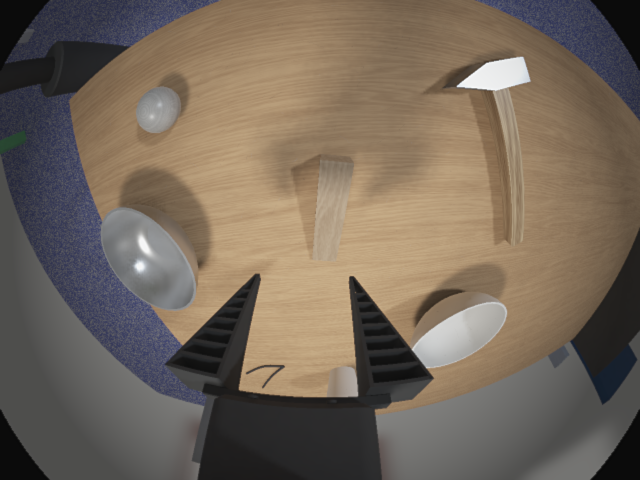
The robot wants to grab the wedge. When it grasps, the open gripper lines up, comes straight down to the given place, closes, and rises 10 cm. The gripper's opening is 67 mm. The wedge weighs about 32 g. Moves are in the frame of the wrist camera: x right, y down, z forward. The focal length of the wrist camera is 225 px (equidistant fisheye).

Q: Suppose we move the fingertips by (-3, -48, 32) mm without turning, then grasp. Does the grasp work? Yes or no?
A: No

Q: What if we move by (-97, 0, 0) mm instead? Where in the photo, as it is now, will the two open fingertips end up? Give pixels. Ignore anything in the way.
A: (160, 271) and (224, 276)

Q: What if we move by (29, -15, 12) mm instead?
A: (299, 255) and (381, 257)

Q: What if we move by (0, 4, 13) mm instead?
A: (264, 278) and (346, 281)

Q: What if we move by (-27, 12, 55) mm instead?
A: (248, 279) and (314, 281)
